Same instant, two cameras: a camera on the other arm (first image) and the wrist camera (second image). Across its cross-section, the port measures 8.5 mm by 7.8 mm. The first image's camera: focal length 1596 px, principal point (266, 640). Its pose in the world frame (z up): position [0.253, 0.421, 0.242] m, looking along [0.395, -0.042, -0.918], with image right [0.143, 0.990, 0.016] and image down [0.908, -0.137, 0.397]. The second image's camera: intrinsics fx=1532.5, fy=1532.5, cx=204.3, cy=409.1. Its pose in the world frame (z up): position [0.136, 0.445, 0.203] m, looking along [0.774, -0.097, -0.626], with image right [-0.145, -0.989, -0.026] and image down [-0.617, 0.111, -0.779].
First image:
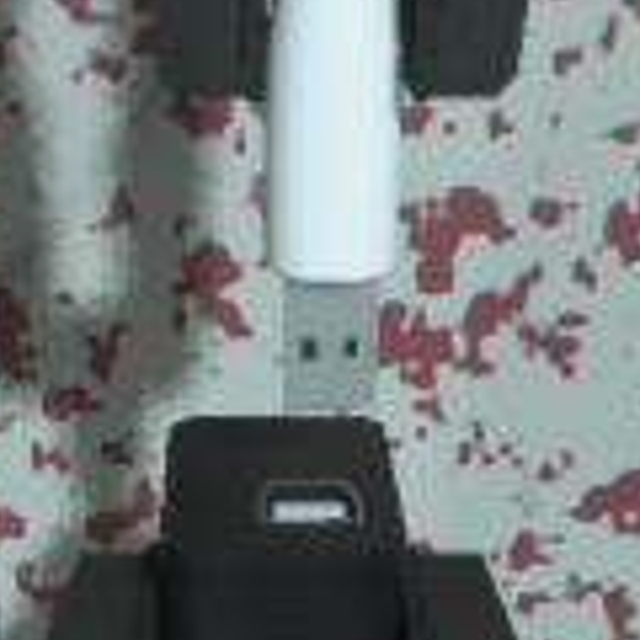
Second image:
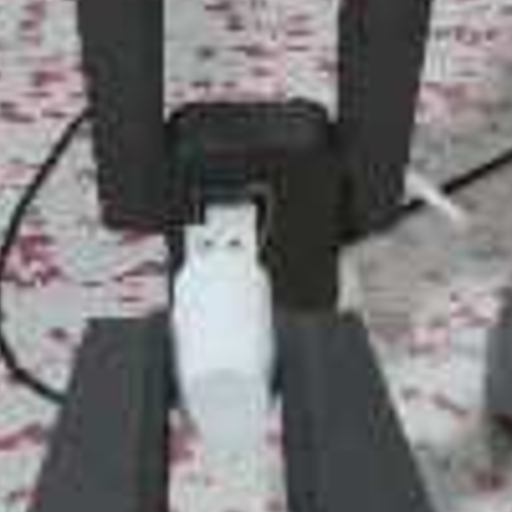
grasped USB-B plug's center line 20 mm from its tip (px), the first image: (331, 168)
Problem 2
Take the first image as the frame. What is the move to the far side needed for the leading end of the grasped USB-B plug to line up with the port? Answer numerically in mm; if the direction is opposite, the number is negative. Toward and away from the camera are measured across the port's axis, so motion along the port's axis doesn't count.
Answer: 0.7
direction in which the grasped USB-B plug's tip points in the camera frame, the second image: [0.00, -0.52, 0.85]
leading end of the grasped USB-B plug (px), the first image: (327, 394)
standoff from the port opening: 10.8 mm
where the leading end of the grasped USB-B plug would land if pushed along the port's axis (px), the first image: (325, 504)
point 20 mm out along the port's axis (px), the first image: (311, 292)
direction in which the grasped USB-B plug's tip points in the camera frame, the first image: [0.00, 0.86, 0.51]
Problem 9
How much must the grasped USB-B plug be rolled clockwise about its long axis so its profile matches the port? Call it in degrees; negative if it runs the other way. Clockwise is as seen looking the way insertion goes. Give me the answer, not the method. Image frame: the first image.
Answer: 0
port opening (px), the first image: (309, 500)
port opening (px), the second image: (231, 220)
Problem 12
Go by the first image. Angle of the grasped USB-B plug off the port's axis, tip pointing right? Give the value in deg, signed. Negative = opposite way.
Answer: 0
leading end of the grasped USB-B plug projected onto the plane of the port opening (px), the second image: (220, 215)
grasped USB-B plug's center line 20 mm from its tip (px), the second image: (223, 332)
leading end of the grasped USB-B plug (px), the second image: (221, 252)
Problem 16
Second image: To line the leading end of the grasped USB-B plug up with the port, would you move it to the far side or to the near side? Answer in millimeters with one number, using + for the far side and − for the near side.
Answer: 0.8
